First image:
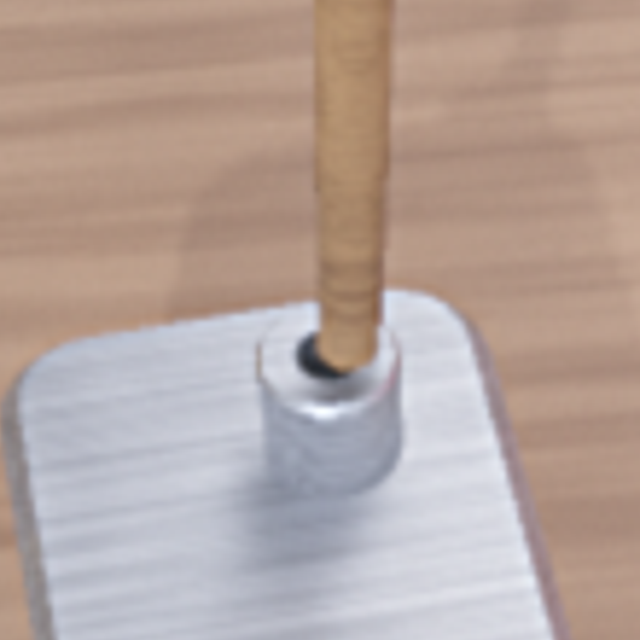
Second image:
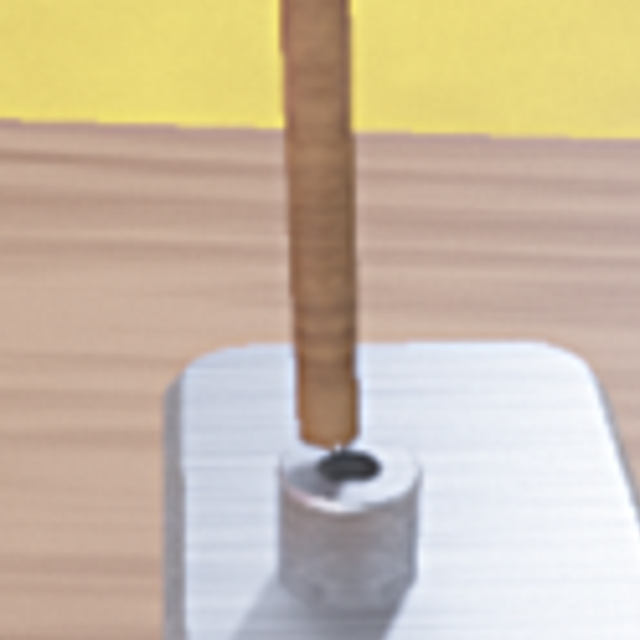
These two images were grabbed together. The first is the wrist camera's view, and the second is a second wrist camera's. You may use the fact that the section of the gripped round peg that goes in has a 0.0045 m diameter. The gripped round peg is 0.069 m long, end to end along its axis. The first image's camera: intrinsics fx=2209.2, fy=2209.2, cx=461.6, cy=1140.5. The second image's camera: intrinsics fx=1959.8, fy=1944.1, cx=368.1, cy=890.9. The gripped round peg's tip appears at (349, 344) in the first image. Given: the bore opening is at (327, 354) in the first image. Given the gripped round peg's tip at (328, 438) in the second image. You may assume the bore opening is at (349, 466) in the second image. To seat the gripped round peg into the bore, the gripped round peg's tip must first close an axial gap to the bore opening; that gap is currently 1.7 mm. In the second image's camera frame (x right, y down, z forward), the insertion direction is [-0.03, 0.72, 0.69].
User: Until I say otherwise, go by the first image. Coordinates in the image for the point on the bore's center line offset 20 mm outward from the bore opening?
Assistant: (309, 112)
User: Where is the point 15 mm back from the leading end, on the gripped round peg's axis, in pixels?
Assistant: (351, 189)
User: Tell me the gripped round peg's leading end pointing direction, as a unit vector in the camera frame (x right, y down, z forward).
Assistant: [-0.06, 0.29, 0.95]
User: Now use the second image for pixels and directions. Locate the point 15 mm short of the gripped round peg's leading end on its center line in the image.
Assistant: (321, 219)
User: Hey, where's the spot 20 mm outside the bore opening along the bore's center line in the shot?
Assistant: (355, 186)
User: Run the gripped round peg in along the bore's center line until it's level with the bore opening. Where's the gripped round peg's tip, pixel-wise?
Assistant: (328, 459)
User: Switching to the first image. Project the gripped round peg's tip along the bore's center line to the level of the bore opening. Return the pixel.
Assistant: (350, 362)
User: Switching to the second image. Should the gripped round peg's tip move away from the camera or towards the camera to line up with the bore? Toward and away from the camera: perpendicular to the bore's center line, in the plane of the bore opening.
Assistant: Towards
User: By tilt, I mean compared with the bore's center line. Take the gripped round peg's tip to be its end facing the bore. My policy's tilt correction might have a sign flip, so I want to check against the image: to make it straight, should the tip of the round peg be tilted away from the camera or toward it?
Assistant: The tip should be tilted away from the camera.
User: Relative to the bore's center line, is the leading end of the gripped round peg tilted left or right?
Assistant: Right
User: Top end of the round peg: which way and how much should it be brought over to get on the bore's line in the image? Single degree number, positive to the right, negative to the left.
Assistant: 2°
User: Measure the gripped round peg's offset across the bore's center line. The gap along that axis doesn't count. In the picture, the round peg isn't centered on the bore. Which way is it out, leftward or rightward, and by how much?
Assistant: Leftward, 1.5 mm
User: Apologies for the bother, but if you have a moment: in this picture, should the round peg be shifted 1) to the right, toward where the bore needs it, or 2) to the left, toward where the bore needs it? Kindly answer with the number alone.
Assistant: 1
